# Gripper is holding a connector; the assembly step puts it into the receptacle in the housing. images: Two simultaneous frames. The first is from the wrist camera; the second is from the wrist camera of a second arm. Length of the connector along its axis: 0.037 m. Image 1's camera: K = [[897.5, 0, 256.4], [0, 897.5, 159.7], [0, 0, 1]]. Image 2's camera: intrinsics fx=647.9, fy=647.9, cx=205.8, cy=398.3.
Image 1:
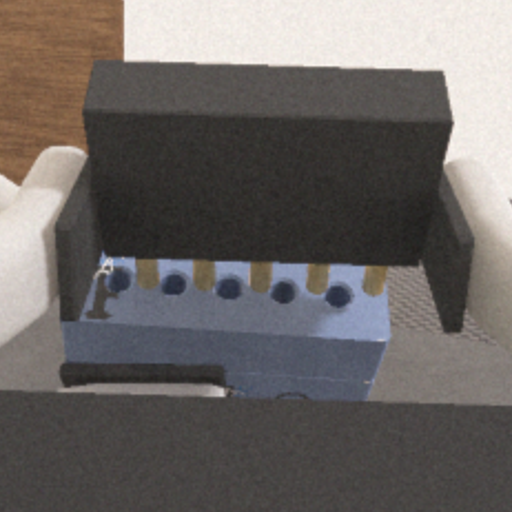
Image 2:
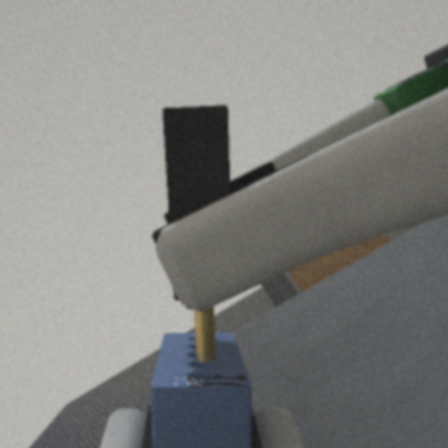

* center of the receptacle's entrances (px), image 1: (228, 286)
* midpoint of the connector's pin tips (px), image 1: (260, 284)
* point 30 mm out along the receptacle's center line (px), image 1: (244, 146)
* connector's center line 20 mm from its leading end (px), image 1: (264, 189)
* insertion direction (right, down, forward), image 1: [-0.09, 0.67, 0.74]
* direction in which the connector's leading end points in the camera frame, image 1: [-0.02, 0.70, 0.71]
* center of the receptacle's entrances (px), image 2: (199, 354)
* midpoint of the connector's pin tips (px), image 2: (204, 335)
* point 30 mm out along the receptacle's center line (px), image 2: (197, 177)
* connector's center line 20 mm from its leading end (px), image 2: (199, 223)
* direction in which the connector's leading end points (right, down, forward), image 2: [0.04, 0.94, 0.33]
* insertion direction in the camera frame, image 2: [0.01, 0.96, 0.27]
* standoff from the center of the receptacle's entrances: 3 mm
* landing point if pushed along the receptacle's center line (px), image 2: (204, 349)
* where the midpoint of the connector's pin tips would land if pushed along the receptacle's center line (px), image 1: (259, 294)

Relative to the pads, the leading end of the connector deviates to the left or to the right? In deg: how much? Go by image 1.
0°

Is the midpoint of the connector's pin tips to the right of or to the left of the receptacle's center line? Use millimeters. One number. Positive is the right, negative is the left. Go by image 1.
5

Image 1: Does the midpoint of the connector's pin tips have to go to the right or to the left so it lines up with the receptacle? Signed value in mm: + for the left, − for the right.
5

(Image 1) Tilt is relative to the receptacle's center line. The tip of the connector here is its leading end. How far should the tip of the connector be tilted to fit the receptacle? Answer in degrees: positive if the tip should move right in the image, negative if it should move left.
-4°

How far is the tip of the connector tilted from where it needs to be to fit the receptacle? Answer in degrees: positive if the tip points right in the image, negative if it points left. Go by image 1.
+4°

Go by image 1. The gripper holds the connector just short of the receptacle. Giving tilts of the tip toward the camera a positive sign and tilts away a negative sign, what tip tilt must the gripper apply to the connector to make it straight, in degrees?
-2°

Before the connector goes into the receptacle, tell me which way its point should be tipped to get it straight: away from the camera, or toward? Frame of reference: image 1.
Away

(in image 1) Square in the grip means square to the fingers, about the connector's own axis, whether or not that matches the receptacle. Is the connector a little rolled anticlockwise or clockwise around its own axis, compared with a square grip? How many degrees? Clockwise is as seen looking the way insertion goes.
0°

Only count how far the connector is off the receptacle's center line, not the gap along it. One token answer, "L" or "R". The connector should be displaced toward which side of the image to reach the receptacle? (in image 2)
L

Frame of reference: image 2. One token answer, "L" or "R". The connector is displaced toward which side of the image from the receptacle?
R
